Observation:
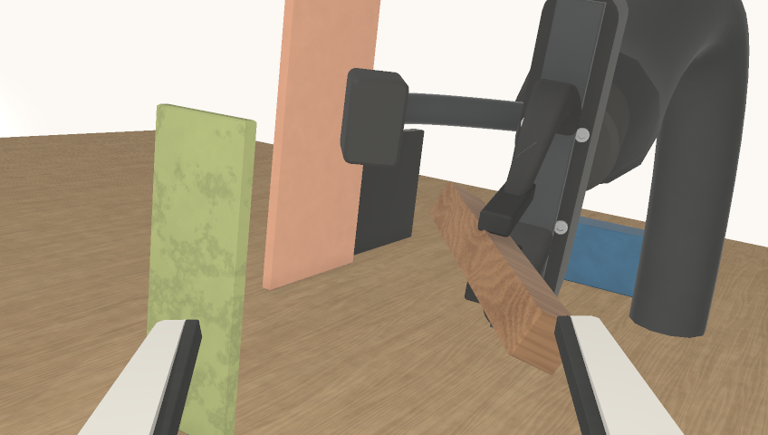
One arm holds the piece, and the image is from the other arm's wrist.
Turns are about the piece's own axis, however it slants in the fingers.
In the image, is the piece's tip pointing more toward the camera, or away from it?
Toward

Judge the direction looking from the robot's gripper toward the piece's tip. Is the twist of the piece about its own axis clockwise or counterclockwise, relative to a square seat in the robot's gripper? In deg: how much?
Counterclockwise, 24°
